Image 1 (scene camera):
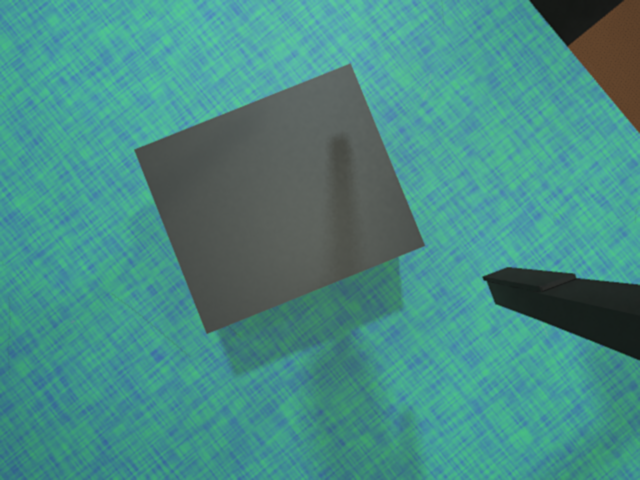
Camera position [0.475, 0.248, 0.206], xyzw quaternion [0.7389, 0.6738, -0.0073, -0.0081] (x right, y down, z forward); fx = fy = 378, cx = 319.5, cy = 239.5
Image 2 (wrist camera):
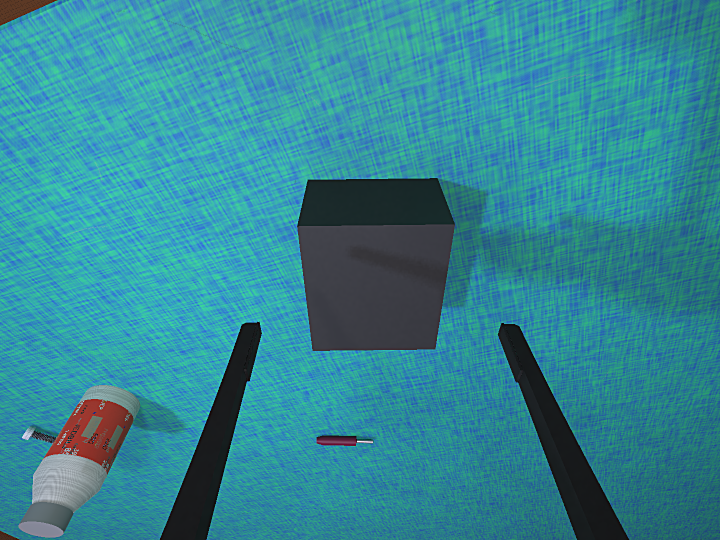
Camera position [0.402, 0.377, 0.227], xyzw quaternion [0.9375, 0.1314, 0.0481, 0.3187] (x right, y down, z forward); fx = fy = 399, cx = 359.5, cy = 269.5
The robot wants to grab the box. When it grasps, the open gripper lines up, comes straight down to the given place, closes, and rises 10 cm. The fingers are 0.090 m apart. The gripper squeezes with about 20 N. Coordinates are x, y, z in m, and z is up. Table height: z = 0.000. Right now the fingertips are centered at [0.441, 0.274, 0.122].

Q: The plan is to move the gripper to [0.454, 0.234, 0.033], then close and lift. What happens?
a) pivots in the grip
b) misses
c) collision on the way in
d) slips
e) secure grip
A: e

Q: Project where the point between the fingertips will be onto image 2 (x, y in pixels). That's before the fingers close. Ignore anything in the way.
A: [374, 272]

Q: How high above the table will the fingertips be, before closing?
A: 0.033 m

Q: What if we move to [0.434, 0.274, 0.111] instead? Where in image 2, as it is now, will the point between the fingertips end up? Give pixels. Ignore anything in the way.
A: [362, 305]

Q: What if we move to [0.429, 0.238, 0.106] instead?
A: [331, 352]

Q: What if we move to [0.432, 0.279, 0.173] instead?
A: [365, 450]

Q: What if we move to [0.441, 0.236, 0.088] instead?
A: [353, 331]

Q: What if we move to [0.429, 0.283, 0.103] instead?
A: [356, 274]

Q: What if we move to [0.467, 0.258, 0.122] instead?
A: [429, 366]

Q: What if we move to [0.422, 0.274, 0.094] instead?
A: [335, 272]

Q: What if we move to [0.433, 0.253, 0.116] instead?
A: [346, 349]
